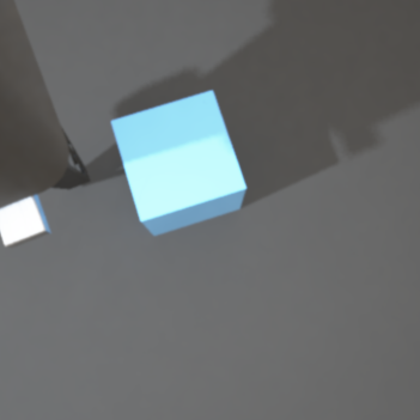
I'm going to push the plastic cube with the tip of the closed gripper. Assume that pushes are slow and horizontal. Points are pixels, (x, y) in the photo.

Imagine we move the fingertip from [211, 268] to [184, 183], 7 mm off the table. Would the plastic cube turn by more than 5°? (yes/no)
no
